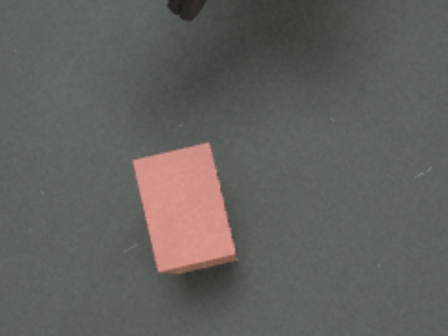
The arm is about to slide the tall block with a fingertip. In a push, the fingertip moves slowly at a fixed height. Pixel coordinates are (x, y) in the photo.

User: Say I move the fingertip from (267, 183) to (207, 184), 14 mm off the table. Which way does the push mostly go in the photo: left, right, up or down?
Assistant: left

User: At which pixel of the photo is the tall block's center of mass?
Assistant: (191, 216)

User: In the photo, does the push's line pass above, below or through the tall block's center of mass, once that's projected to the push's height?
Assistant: Above it

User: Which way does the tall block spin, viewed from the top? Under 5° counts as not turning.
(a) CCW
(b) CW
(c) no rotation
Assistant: a
